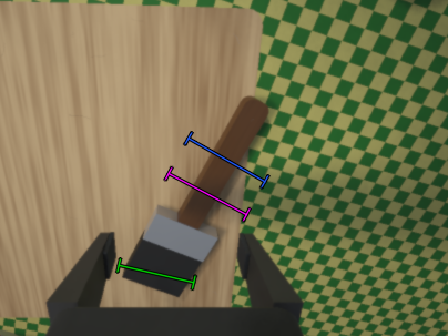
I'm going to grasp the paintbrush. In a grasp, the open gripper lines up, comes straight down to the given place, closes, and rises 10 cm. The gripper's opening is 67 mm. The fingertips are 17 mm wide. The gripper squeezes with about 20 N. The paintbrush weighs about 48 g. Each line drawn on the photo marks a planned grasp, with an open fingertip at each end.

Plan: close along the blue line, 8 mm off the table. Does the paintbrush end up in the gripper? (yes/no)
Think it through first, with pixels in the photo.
Open fingertips: [188, 138] and [264, 181]
Way in: clear.
The fingers overlap it by 4 mm from their tips.
Width at the pads: 18 mm
Once gripped, the pads press on it head-on.
Weight: about 48 g
Center of mass: [186, 223], 62 mm horizontally from the middle of where it's gripped
The pads can hold that.
Answer: yes
